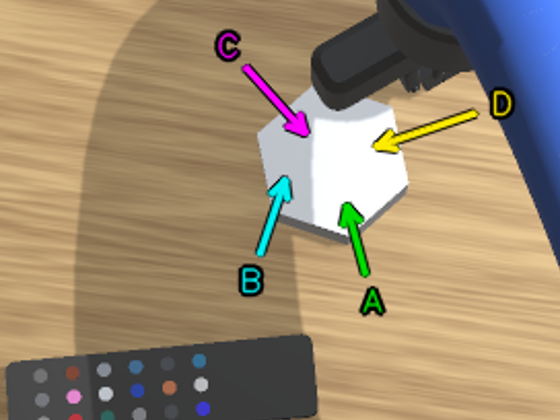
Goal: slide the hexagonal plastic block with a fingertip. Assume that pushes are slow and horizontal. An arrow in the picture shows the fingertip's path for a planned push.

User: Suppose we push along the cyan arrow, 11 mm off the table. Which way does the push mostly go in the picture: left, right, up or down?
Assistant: up

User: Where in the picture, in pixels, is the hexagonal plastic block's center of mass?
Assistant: (332, 164)

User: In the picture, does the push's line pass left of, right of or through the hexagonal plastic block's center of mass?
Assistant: Left of it

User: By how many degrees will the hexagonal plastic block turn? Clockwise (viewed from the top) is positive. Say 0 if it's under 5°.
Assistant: 26
